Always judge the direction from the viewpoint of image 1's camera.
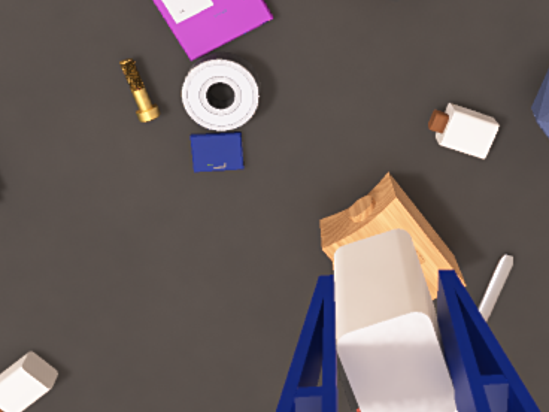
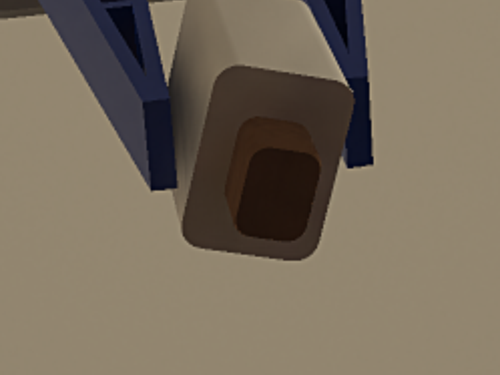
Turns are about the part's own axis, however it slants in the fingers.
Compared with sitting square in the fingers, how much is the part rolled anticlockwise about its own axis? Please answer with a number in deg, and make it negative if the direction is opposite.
17
